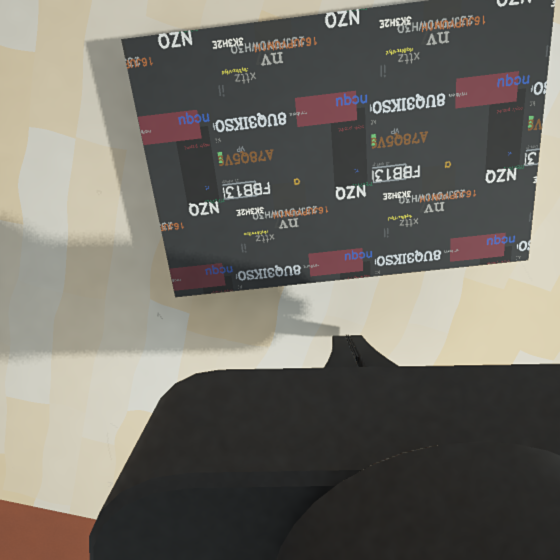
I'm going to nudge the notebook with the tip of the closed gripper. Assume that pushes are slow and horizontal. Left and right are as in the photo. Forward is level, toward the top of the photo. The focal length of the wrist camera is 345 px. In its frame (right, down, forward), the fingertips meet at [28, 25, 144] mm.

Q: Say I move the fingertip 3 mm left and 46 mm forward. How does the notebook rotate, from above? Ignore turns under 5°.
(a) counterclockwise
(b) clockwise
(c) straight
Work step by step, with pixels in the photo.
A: The push goes from [346, 339] to [344, 230].
In the photo, it goes mostly up.
The center of mass is at [340, 160].
The push's line passes through the center of mass.
Pushing up, through the center of mass, slides it with almost no turn.
Answer: c
